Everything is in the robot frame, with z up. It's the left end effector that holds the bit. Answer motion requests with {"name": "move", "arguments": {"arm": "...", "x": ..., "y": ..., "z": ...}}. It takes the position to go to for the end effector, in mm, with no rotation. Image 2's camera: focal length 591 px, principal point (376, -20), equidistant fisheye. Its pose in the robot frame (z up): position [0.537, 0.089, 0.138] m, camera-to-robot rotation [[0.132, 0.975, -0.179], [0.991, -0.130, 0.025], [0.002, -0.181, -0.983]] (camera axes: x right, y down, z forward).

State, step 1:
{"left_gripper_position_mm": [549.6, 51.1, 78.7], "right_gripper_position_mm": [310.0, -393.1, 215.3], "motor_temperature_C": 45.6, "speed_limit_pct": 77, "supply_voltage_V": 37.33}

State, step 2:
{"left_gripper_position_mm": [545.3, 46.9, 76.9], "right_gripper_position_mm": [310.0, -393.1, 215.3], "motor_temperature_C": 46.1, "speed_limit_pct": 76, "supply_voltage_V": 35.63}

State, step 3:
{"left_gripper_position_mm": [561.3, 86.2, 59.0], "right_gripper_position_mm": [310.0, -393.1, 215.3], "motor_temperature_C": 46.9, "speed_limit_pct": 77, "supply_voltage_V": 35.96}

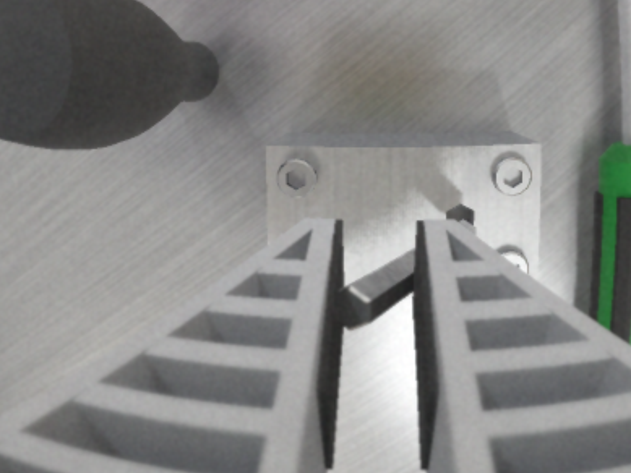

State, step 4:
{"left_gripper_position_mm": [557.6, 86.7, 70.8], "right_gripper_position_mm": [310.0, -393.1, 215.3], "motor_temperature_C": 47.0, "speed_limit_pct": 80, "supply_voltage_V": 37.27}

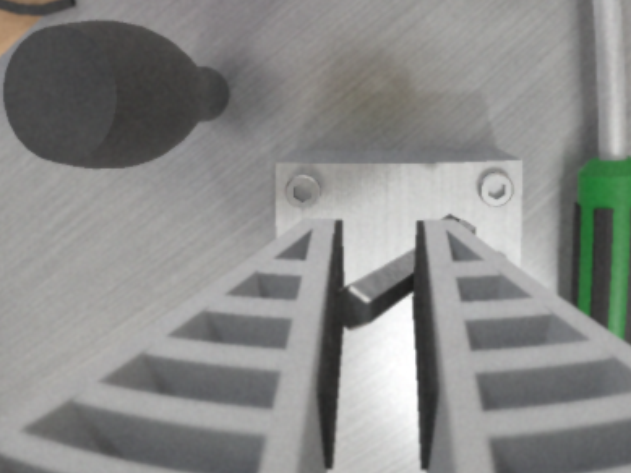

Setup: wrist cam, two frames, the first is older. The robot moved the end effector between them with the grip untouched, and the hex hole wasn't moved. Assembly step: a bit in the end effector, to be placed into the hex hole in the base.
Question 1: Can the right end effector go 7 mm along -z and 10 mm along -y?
{"name": "move", "arguments": {"arm": "right", "x": 310.0, "y": -403.1, "z": 208.3}}
